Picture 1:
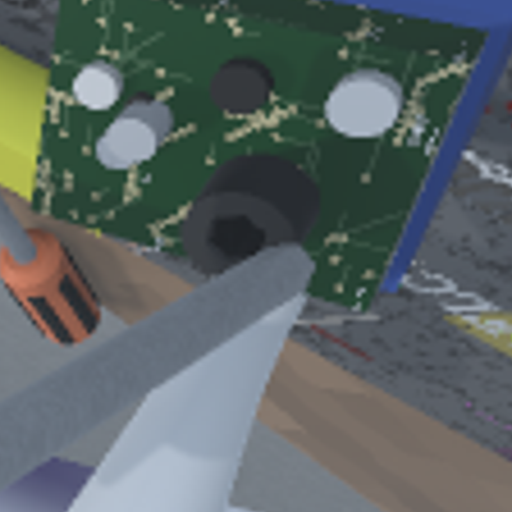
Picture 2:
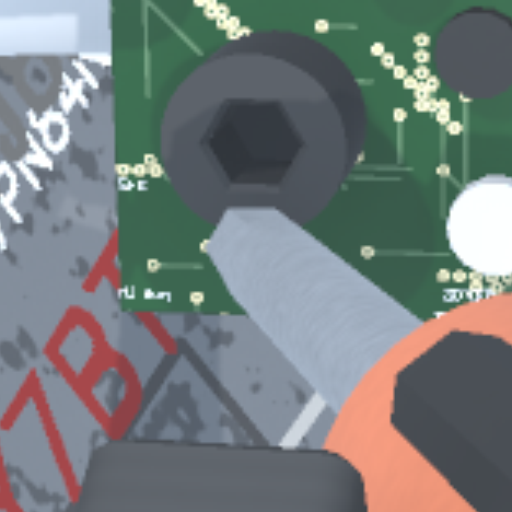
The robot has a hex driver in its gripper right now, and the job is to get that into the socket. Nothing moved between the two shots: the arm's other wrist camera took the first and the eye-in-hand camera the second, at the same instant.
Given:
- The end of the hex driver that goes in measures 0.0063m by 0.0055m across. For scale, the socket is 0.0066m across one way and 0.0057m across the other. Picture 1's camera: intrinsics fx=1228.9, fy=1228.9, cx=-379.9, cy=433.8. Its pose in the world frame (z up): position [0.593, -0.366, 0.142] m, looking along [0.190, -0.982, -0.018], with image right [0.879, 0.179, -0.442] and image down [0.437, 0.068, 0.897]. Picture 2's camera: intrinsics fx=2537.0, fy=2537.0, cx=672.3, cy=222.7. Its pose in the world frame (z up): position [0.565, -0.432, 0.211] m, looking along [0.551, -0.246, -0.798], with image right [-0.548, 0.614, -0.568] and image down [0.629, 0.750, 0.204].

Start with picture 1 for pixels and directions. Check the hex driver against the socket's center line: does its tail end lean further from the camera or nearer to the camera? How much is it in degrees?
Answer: Nearer, 18°
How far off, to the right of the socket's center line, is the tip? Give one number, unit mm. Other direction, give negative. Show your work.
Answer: Tip at [288, 267], socket at [236, 239]
Gap along the axis ≈ 2.4 mm
Pushed straight in, it lands at [295, 255]
Its miss has a component of 58.7 px to the right
Scale that way ≈ 9.17 px/mm
Offset = 58.7 / 9.17 = 6.4 mm
So: 6.4
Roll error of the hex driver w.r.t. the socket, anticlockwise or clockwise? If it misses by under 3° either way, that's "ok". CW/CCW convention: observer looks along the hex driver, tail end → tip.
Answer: ok
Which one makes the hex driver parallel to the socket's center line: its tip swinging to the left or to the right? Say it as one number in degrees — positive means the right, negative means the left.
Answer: -12
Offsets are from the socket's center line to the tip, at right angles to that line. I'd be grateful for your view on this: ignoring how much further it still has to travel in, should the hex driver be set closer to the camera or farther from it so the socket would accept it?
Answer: farther
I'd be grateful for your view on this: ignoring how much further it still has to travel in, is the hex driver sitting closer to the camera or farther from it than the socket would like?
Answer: closer
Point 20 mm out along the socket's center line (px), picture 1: [171, 341]
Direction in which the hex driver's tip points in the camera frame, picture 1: [0.72, -0.32, 0.62]
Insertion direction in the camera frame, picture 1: [0.60, -0.64, 0.48]
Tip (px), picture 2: [250, 246]
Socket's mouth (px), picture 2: [253, 146]
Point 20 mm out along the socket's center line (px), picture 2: [186, 221]
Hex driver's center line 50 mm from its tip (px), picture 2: [382, 370]
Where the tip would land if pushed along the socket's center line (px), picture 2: [257, 237]
